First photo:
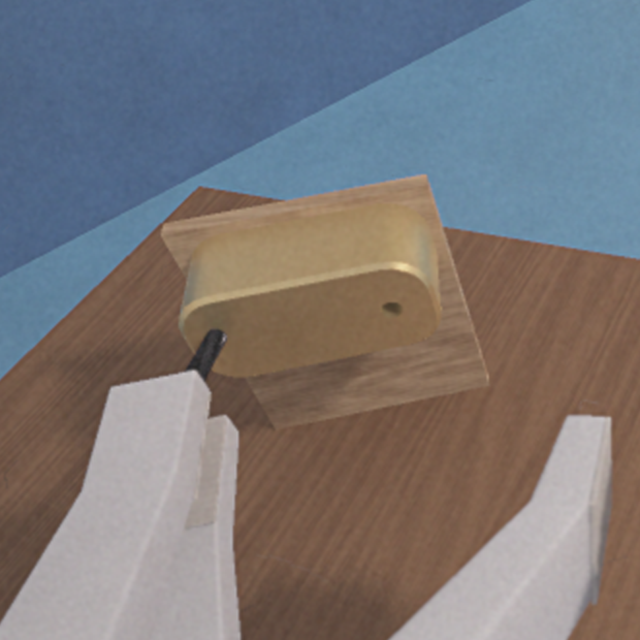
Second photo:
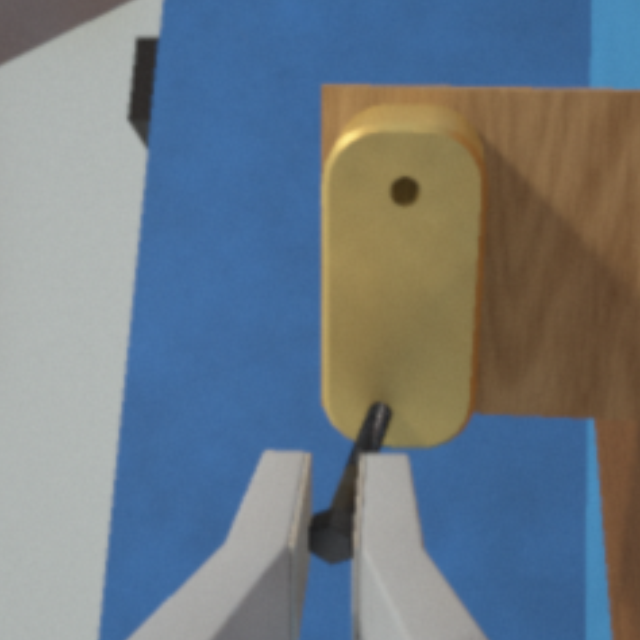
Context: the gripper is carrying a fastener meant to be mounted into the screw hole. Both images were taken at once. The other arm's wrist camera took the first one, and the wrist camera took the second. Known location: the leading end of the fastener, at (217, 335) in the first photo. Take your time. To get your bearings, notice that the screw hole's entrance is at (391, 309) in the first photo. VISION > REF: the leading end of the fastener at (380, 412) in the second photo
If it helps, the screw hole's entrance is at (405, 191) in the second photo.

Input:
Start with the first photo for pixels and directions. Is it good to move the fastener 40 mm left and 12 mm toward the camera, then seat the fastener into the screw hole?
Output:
No. That move goes the wrong way. Tilt the fastener's back end 12° right and 4° away from the camera, pivoting on its tip. Shift the fastener 40 mm right and 12 mm toward the camera. Then push it straight in.
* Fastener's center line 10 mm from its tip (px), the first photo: (202, 361)
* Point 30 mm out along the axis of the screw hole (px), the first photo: (393, 398)
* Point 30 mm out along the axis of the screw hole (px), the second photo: (397, 237)
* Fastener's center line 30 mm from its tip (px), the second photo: (342, 513)
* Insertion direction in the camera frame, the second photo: [0.10, -0.37, 0.92]
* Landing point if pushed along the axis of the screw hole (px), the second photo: (380, 410)
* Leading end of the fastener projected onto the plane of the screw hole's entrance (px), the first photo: (217, 333)

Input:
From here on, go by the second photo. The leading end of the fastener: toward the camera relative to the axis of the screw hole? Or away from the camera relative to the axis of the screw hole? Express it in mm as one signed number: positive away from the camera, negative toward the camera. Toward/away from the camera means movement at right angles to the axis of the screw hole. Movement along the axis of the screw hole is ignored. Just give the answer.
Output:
+42

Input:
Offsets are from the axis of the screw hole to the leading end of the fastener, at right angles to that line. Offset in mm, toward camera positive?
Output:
-42 mm
